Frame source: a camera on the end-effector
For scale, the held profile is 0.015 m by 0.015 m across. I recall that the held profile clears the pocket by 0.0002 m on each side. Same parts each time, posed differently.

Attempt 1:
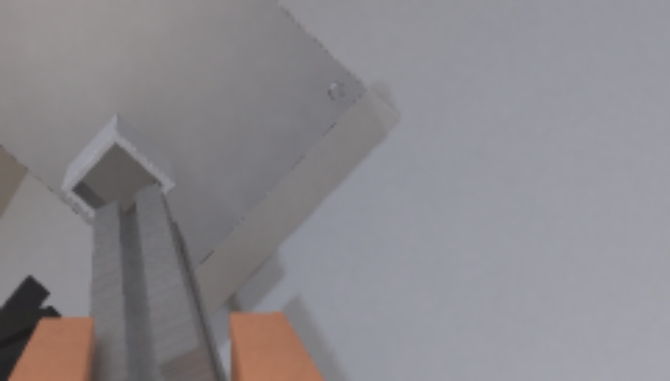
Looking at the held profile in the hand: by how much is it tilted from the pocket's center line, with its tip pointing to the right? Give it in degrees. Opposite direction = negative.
-1
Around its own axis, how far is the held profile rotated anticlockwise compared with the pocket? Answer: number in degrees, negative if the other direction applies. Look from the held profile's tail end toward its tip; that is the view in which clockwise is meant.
-23
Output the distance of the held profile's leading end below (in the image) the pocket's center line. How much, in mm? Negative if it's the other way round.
+5.0
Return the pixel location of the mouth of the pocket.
(118, 188)
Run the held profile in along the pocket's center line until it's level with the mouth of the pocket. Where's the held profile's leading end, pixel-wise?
(140, 209)
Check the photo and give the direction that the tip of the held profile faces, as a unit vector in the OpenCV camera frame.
[-0.03, -0.21, 0.98]

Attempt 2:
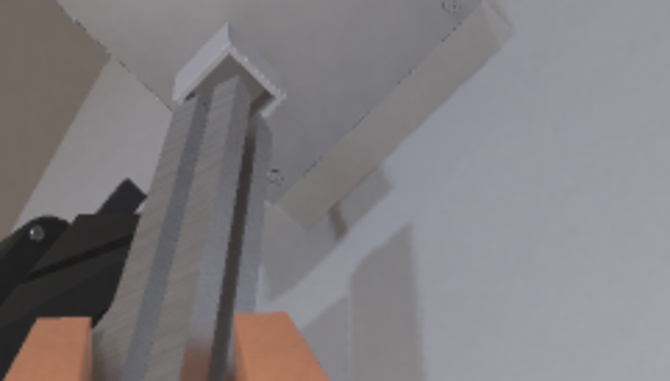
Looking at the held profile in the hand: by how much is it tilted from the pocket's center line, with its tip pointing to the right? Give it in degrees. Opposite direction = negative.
+5
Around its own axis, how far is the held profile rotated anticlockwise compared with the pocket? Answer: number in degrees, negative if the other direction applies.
-17
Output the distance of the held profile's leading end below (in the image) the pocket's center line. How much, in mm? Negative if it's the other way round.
-1.5
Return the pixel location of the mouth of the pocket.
(229, 99)
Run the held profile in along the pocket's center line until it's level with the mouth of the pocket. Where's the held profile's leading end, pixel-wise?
(222, 93)
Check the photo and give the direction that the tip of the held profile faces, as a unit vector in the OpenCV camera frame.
[0.14, -0.44, 0.88]

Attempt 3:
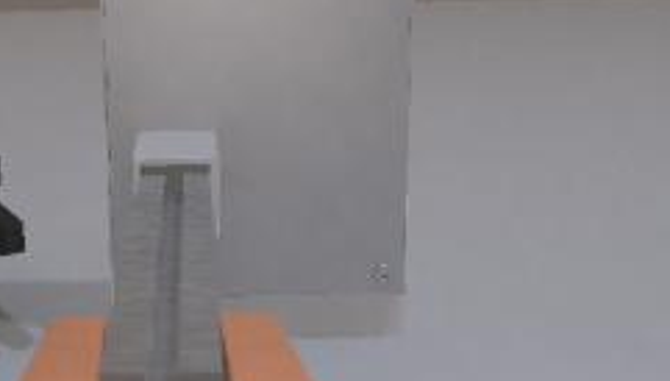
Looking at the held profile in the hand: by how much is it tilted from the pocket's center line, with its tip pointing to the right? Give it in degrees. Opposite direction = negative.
0
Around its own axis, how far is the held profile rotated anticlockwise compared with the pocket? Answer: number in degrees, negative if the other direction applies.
0
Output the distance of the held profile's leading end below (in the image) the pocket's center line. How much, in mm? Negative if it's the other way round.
0.0
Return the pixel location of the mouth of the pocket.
(176, 198)
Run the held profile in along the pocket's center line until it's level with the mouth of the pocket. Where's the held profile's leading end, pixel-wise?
(176, 198)
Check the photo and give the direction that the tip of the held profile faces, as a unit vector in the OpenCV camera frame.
[0.04, -0.25, 0.97]

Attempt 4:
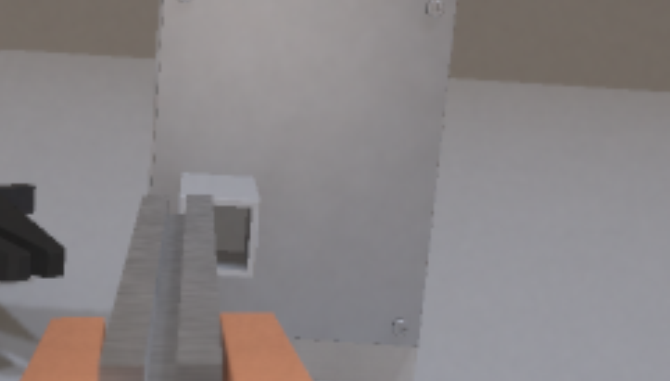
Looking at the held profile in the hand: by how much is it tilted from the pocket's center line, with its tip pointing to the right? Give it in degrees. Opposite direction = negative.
0
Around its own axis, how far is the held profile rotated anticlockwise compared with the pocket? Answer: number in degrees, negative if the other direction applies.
+5
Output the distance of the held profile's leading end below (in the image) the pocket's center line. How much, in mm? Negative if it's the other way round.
-6.9
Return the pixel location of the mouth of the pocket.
(217, 237)
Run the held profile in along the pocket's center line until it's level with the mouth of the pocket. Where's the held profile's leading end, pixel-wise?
(179, 208)
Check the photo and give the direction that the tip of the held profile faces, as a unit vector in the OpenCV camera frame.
[0.05, -0.21, 0.98]

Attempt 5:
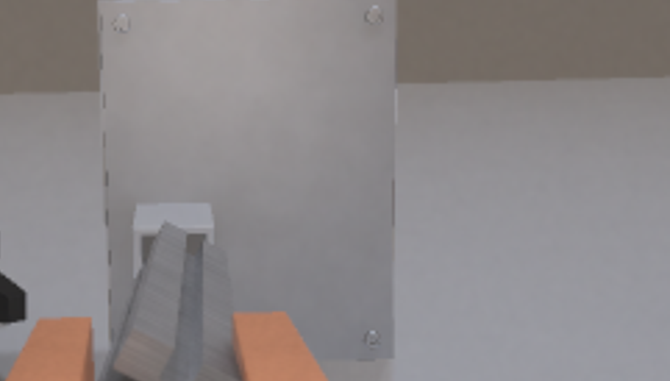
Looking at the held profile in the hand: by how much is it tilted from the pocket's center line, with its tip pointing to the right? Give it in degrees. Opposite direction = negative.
+2
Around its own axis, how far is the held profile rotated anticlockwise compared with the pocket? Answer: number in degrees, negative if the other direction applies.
-28
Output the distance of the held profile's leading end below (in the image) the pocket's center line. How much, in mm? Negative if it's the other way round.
-4.0
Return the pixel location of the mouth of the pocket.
(174, 266)
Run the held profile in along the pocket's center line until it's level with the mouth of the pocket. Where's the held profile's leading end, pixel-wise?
(179, 249)
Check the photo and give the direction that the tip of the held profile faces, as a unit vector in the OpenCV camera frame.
[0.06, -0.12, 0.99]
